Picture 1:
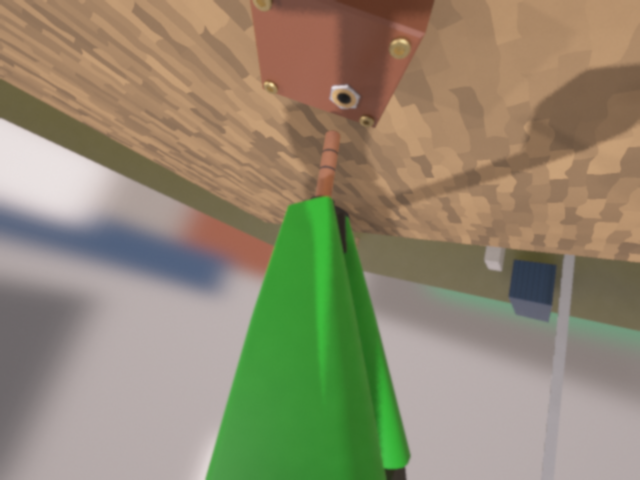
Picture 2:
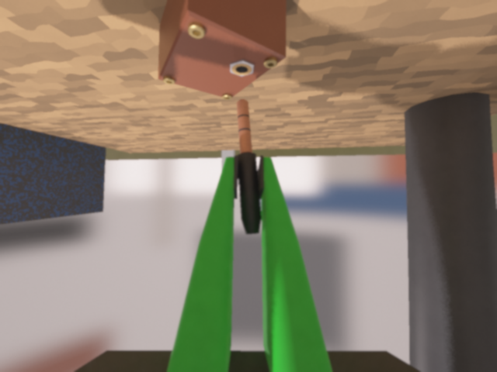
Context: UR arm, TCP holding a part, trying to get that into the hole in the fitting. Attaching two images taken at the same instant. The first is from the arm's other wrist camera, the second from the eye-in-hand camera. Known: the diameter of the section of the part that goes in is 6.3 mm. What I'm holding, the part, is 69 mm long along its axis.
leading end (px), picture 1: x=333, y=133
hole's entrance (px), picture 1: x=344, y=98
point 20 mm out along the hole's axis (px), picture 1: x=330, y=137
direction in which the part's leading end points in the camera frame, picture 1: [0.16, -0.96, 0.22]
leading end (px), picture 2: x=242, y=101
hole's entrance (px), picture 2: x=241, y=69
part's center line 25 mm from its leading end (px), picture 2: x=245, y=146
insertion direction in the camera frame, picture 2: [0.01, -1.00, 0.05]
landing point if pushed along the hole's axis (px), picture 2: x=242, y=69
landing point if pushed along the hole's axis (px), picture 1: x=345, y=99

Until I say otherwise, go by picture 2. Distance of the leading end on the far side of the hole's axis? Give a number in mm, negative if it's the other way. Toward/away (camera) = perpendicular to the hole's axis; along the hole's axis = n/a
-1

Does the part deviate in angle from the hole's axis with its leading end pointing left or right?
left

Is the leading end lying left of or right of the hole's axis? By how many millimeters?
0 mm

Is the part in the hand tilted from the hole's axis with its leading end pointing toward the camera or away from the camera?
away

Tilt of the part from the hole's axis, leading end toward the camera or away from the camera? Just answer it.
away
